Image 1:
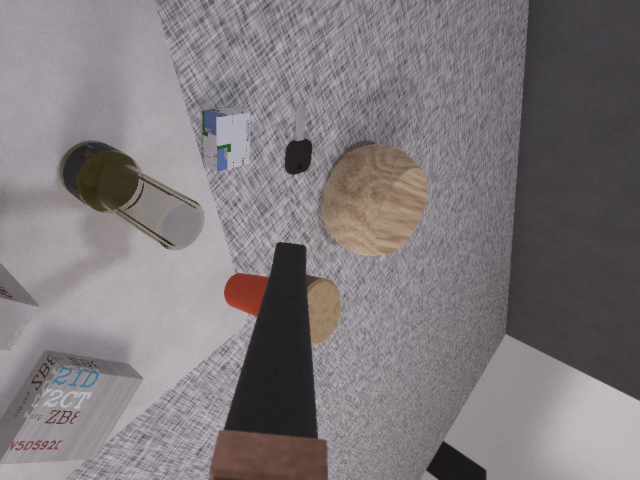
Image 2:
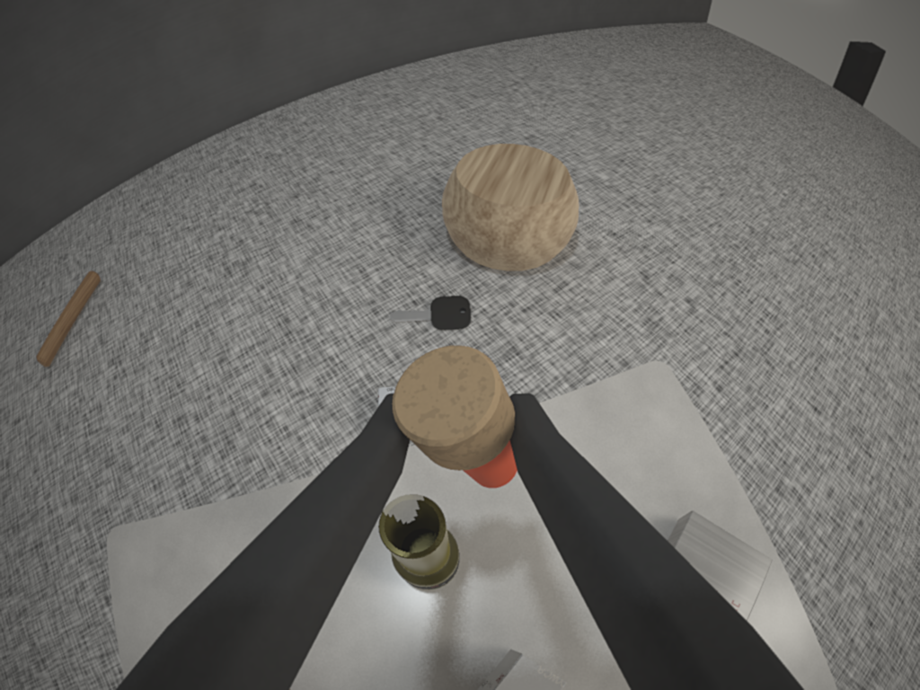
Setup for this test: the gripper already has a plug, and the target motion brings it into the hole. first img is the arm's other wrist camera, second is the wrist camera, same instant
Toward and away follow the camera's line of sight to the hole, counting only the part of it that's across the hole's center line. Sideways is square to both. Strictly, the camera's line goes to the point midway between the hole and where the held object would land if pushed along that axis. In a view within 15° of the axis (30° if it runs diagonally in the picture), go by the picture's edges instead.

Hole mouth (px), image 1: (182, 225)
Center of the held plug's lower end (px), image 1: (238, 290)
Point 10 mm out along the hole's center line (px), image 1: (197, 234)
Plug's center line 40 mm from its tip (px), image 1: (308, 309)
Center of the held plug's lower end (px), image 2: (494, 464)
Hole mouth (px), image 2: (411, 525)
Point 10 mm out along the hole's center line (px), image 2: (408, 518)
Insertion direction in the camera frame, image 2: [0.00, 0.58, 0.82]
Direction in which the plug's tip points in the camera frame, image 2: [0.29, 0.55, 0.78]
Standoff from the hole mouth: 20 mm
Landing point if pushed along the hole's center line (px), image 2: (490, 485)
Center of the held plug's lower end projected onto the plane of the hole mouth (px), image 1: (208, 270)
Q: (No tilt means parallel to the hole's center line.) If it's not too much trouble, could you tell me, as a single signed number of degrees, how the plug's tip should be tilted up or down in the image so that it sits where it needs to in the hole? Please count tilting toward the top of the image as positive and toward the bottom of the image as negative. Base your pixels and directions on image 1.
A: +12°
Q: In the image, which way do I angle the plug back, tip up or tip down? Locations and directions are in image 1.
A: Tip up
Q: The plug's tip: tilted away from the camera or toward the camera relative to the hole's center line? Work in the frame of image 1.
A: Away
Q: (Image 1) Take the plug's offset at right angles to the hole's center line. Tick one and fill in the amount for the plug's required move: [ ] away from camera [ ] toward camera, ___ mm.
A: Toward camera, 27 mm
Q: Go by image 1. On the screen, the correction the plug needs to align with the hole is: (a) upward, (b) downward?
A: (a) upward
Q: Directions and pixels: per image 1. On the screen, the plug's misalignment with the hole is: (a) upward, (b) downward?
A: (b) downward
